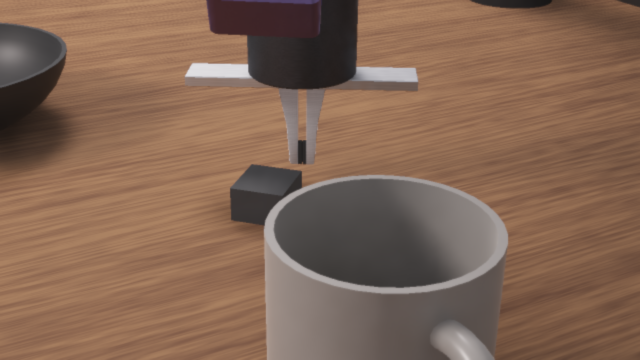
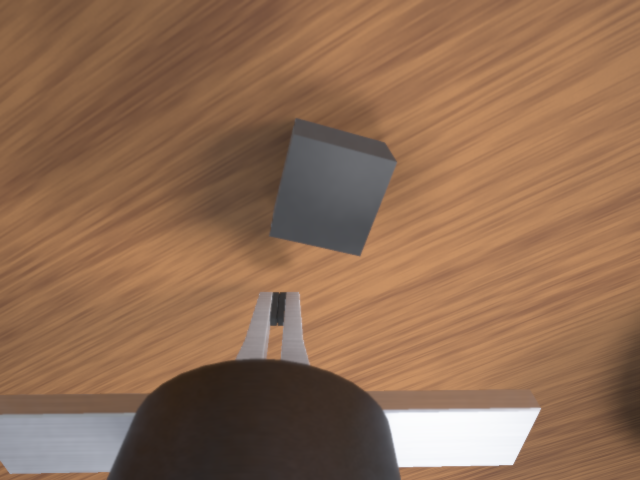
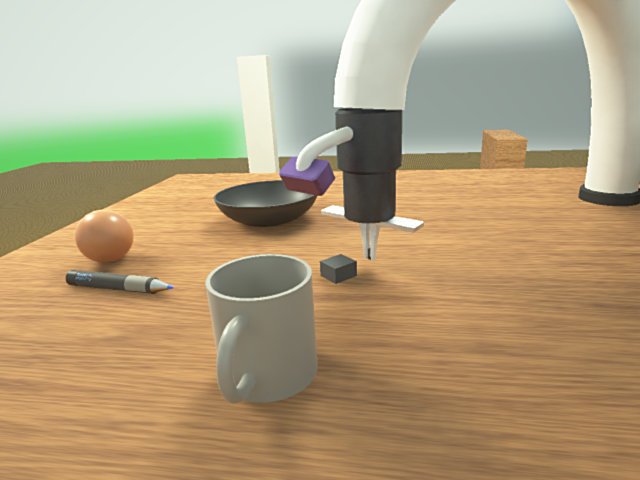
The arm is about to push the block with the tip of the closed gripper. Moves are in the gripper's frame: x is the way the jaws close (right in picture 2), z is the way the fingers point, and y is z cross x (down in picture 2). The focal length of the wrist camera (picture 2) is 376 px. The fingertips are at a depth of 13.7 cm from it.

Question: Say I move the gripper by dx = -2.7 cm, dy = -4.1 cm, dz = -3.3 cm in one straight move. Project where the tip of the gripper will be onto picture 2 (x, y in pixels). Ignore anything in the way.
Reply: [148, 246]

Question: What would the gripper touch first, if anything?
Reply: Nothing
